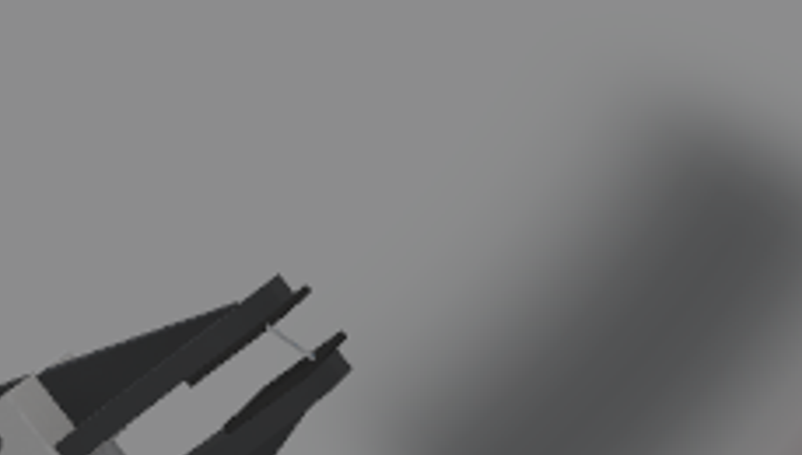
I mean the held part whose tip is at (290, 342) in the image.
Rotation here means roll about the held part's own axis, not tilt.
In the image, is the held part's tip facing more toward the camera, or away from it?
toward
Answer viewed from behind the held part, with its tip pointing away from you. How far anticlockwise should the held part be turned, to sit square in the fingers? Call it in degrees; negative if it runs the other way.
17.1
